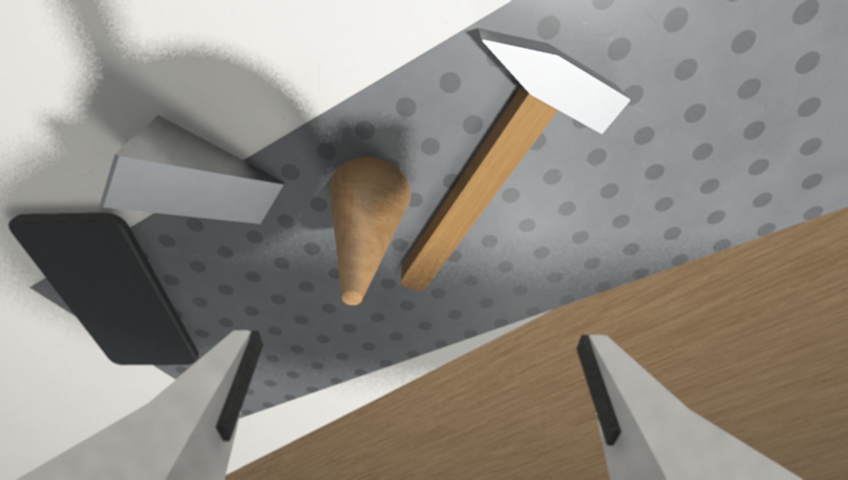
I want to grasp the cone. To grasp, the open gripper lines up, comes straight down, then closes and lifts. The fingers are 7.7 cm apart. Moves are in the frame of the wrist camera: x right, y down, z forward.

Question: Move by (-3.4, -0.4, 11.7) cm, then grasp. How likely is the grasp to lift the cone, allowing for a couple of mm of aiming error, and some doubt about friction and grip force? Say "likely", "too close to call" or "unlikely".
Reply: too close to call

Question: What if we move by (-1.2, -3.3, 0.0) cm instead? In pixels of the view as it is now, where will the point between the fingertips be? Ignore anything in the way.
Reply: (370, 201)

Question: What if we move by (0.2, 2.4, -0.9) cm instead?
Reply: (428, 455)
